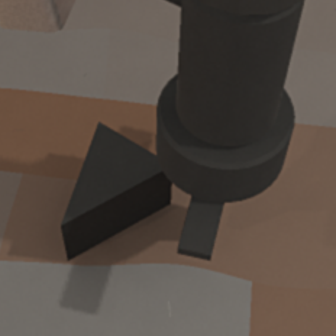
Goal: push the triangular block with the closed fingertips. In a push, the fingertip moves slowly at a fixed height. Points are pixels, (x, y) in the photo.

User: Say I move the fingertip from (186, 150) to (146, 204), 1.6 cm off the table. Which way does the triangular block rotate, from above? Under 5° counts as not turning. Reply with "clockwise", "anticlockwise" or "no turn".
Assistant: clockwise
